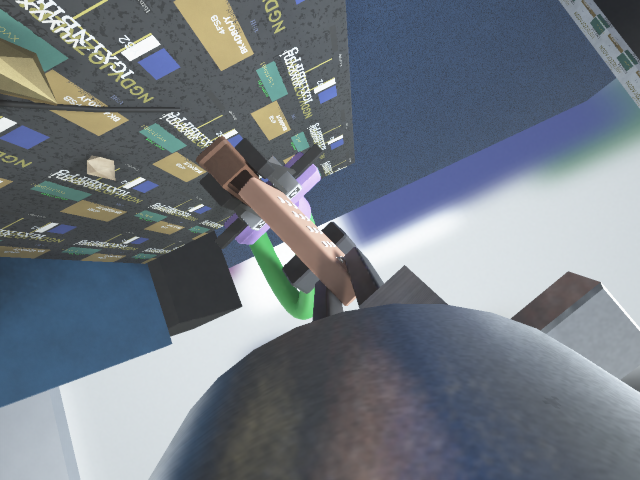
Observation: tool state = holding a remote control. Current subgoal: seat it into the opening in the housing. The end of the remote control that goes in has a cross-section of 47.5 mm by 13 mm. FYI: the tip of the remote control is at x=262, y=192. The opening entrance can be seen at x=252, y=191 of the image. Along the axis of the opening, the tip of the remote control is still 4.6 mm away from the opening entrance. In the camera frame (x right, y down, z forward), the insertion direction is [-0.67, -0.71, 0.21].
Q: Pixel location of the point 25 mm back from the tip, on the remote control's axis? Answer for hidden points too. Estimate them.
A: x=289, y=219
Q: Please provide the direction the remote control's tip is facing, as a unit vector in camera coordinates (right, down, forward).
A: [-0.69, -0.70, 0.18]
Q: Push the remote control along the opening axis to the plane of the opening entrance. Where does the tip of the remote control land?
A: x=258, y=187
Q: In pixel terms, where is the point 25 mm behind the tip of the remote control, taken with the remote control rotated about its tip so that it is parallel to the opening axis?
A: x=288, y=220
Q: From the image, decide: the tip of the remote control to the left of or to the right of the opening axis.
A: Right
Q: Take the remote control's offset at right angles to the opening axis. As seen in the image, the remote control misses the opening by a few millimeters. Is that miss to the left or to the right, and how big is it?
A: To the right, 4.4 mm
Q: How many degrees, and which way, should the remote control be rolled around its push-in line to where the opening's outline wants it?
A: 9.3° clockwise.
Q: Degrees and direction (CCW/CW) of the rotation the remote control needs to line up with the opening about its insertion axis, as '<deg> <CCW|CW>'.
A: 9.3 CW
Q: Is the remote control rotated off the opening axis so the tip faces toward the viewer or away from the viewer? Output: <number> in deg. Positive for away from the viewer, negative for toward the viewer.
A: -1.5
